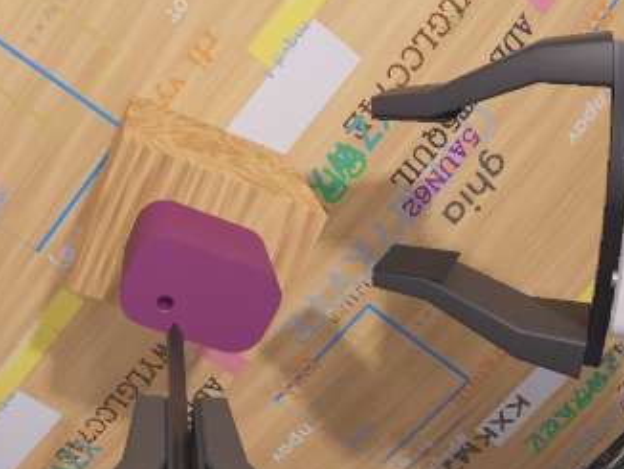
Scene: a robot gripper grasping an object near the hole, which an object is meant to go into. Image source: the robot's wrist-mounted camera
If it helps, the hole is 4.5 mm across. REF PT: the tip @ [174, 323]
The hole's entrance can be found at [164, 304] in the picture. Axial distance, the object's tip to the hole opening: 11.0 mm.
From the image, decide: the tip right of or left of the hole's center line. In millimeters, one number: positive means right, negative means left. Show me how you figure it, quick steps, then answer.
Tip at [174, 323], hole at [164, 304]
Gap along the axis ≈ 11.0 mm
Pushed straight in, it lands at [173, 302]
Its miss has a component of 8.7 px right
Scale that way ≈ 3.72 px/mm
Offset = 8.7 / 3.72 = 2.3 mm
Answer: 2.3
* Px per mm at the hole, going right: 3.7
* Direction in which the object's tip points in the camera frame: [-0.01, -0.35, 0.94]
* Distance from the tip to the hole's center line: 2.4 mm
